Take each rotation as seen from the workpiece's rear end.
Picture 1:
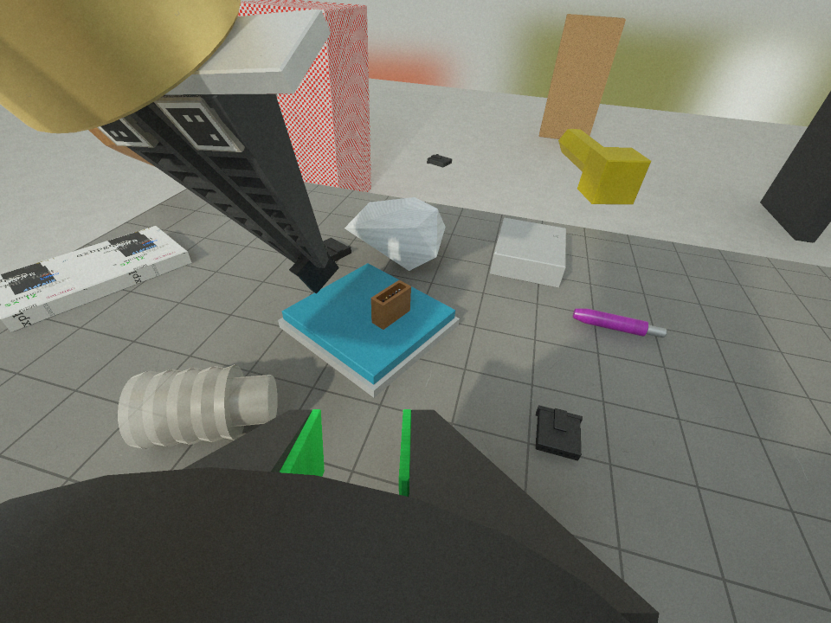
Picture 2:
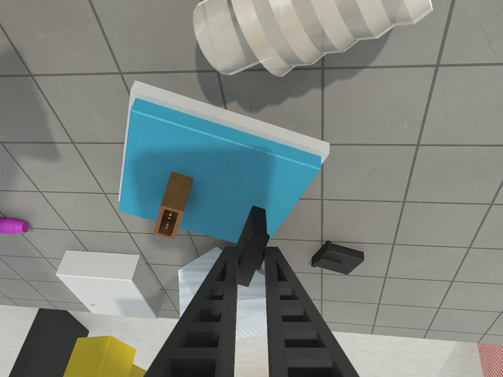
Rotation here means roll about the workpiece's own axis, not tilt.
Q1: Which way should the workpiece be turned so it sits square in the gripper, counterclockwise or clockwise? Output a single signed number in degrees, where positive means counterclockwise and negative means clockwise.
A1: 20

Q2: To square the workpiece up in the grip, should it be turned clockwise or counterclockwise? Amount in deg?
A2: 20° counterclockwise
